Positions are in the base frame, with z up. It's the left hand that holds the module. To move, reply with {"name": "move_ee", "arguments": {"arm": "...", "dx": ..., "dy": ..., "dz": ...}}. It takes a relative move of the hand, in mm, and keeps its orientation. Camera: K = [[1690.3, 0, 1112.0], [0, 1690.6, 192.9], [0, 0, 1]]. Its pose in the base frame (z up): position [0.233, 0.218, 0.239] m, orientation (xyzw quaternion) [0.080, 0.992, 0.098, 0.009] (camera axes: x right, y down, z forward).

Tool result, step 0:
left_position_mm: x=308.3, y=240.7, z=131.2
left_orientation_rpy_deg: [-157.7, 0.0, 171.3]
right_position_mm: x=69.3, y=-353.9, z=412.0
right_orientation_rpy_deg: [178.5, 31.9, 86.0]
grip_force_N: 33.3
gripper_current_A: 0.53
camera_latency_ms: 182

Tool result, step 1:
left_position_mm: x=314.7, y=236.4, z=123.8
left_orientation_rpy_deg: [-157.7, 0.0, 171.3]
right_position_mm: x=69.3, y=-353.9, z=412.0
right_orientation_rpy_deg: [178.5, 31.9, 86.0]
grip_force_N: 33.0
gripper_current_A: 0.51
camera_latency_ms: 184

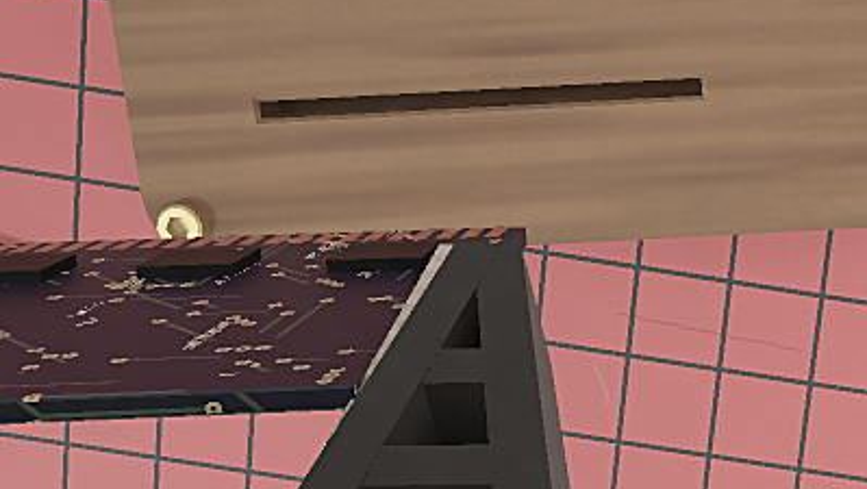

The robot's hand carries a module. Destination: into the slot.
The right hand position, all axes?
x=69.3, y=-353.9, z=412.0
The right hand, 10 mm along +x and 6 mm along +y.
{"name": "move_ee", "arguments": {"arm": "right", "dx": 10.0, "dy": 6.0, "dz": 0.0}}
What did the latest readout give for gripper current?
0.51 A
